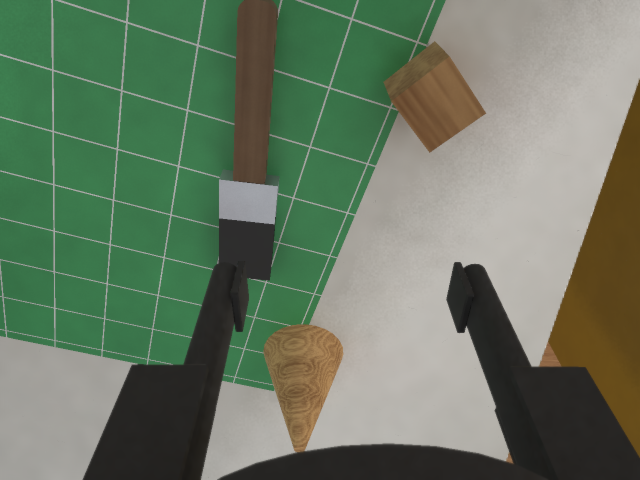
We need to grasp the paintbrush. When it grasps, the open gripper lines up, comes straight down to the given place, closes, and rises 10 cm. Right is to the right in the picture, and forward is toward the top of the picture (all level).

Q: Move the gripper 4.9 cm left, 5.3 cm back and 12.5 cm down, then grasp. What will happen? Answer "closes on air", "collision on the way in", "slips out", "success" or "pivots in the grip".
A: success

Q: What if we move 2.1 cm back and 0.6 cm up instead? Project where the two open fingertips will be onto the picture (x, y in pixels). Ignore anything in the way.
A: (250, 339) and (444, 340)

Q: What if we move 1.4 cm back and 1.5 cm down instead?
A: (256, 282) and (434, 283)
